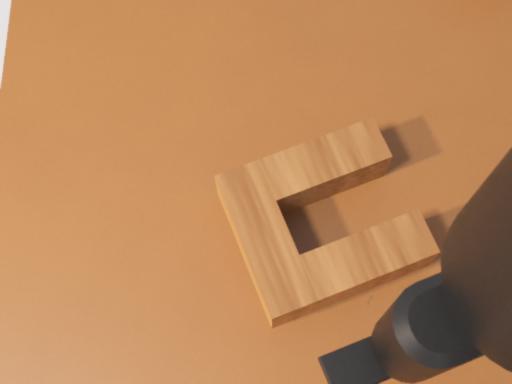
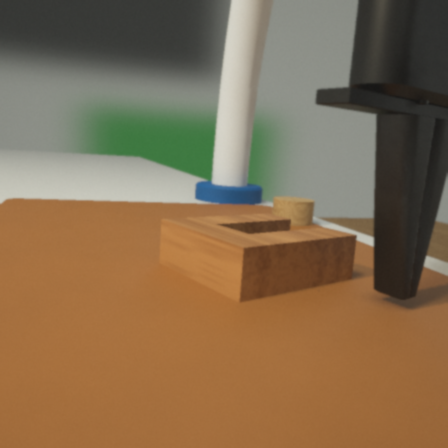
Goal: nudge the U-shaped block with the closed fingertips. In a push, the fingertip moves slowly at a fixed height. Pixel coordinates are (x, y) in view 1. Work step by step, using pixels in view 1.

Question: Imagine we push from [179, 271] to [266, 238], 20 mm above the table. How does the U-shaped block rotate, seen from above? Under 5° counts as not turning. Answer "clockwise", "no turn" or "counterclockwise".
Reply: Center of mass: [314, 224]
Looking along the push, its line passes 1 mm left of the center of mass.
That leaves almost no lever to turn it.
Answer: no turn
